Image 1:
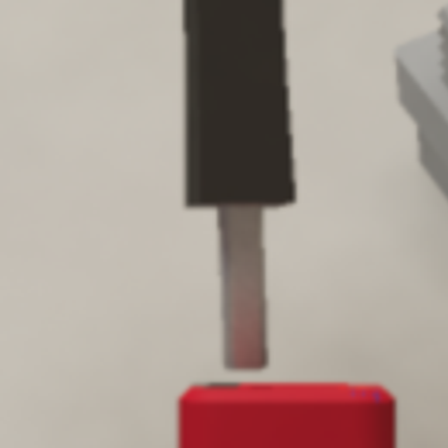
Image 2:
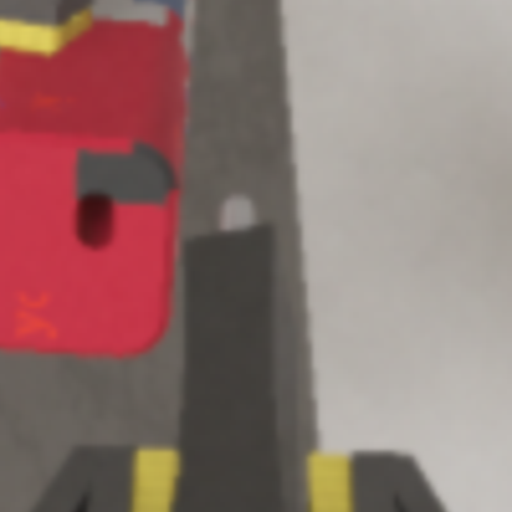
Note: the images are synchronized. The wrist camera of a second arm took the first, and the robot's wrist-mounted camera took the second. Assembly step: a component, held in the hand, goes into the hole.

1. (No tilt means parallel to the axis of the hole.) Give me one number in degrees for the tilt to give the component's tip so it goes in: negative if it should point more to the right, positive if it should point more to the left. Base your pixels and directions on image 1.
+2°
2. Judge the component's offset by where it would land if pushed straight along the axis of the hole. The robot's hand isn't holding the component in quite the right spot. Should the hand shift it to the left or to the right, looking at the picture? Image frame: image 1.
It should shift it to the right.
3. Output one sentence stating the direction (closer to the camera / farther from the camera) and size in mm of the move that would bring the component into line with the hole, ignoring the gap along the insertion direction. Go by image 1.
Move it 11 mm closer to the camera.
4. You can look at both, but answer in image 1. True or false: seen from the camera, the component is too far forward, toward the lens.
False
